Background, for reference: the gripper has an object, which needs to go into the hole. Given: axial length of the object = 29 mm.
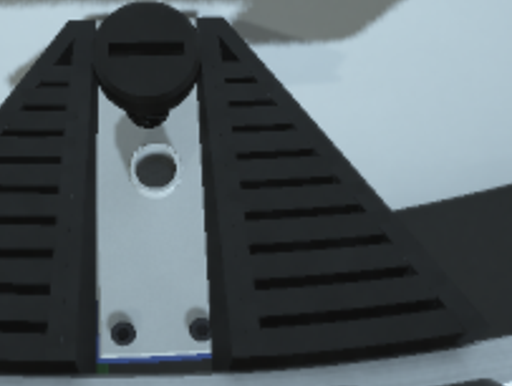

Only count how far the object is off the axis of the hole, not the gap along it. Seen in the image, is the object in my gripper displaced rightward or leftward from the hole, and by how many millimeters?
Leftward, 1.7 mm
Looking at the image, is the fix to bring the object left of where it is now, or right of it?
The fix is to bring it right.
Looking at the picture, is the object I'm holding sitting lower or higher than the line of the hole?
higher
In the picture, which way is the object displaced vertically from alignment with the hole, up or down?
Up
